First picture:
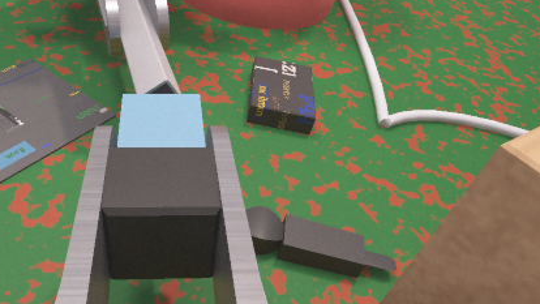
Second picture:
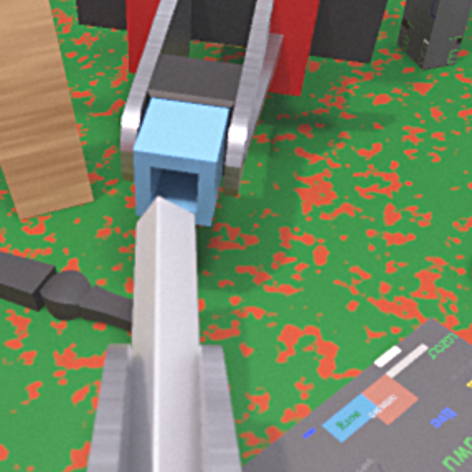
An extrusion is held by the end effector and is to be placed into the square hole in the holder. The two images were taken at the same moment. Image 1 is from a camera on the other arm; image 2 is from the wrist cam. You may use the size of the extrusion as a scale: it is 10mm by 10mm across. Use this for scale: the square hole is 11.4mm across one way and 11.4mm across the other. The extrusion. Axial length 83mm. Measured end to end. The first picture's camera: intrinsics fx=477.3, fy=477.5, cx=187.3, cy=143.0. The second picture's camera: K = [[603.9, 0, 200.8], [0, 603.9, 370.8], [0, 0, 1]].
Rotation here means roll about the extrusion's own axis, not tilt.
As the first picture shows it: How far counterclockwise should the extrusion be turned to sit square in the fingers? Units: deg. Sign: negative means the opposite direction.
-32
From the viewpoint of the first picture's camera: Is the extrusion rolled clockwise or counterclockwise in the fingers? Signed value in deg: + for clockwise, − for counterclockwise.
-32
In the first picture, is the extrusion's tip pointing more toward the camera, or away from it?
toward
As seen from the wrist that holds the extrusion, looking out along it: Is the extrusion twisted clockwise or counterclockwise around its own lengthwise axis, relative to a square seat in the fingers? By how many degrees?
clockwise, 32 degrees
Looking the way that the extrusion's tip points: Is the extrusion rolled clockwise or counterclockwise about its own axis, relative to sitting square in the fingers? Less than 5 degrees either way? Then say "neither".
clockwise
